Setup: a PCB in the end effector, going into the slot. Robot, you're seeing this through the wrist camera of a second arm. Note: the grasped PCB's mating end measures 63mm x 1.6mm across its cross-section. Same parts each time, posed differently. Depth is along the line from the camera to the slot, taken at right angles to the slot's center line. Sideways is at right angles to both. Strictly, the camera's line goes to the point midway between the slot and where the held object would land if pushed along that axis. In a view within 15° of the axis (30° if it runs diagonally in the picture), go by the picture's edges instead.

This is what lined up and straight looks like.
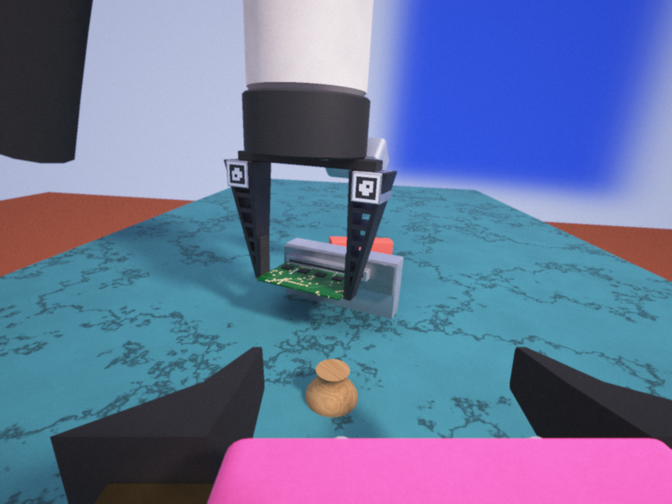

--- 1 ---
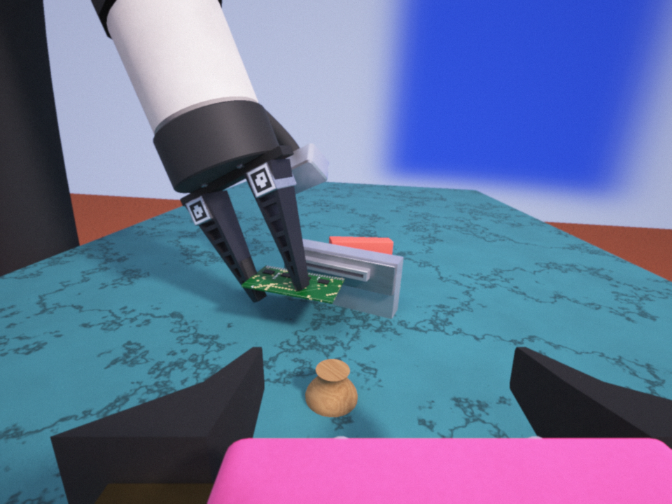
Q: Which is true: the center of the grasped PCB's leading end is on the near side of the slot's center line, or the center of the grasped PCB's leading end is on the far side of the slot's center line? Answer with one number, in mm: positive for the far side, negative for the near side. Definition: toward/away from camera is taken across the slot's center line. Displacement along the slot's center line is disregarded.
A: 10
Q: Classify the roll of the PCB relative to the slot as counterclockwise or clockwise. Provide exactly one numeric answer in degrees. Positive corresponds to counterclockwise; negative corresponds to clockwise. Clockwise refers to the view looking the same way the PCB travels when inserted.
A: -2

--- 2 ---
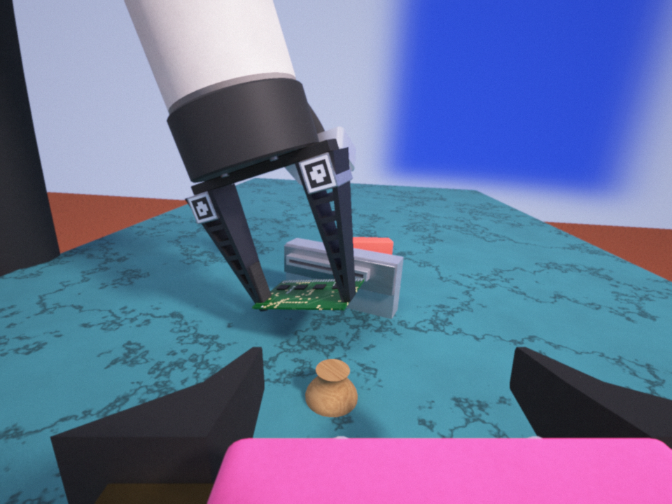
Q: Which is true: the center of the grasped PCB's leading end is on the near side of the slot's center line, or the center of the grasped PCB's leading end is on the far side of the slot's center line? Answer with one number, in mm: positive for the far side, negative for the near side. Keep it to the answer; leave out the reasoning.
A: -8
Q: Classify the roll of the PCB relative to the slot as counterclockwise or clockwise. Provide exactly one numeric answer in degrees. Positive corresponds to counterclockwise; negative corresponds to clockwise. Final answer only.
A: 13

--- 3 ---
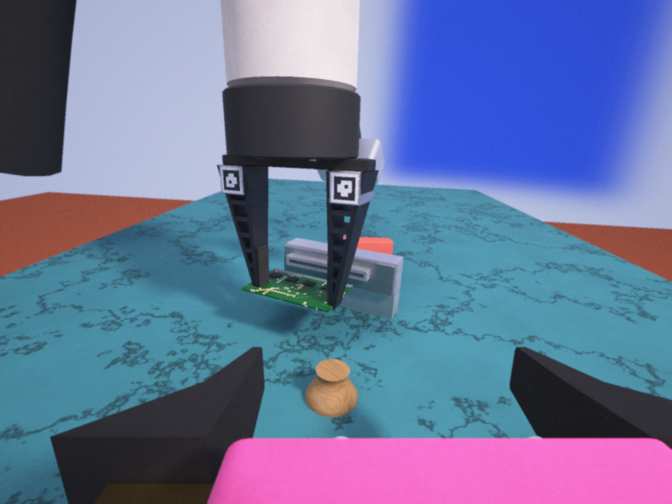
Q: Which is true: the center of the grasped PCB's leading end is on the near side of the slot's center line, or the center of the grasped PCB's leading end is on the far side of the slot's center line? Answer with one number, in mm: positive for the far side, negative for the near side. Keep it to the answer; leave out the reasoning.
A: 0
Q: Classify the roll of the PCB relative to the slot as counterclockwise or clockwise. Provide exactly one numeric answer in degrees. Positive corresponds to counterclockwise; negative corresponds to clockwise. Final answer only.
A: 0

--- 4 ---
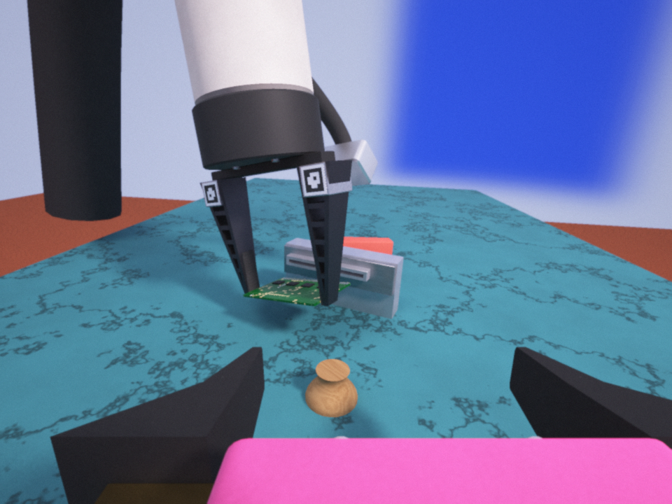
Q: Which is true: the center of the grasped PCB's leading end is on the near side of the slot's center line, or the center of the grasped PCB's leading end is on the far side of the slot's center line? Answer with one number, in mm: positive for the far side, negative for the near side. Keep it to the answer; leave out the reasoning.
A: 2
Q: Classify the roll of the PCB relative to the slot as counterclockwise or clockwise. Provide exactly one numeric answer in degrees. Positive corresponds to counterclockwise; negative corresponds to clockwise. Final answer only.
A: 12

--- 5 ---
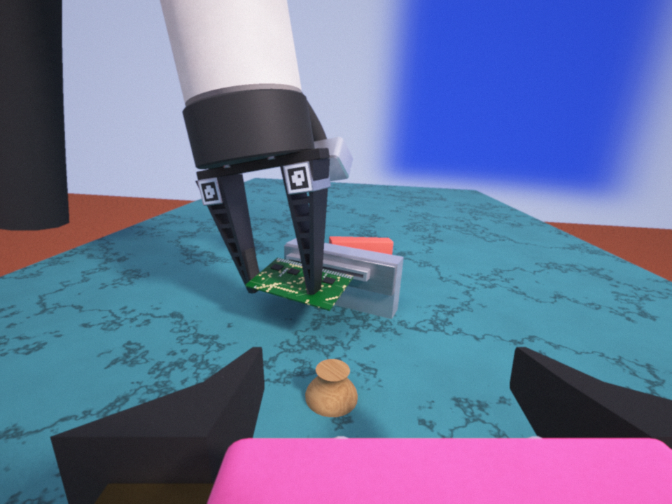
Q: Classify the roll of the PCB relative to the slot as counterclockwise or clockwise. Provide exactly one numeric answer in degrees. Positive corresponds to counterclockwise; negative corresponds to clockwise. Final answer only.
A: -2

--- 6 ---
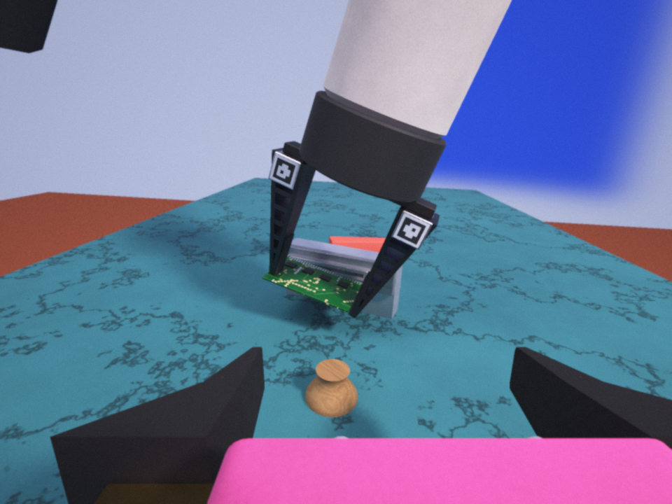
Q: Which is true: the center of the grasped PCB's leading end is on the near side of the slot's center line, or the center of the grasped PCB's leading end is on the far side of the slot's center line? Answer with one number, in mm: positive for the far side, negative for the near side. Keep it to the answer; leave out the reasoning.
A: -2
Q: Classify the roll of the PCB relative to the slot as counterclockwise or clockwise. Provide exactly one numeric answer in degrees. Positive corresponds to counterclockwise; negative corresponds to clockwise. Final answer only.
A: -12

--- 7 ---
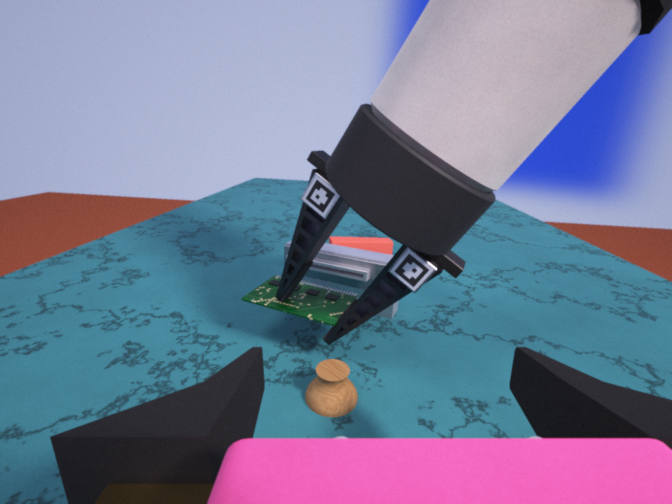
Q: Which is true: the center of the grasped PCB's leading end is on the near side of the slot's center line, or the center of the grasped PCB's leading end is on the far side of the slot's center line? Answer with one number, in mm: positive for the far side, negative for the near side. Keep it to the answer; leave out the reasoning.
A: -4
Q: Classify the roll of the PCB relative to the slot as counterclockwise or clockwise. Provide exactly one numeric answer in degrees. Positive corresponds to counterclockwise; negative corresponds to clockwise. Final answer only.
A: -1
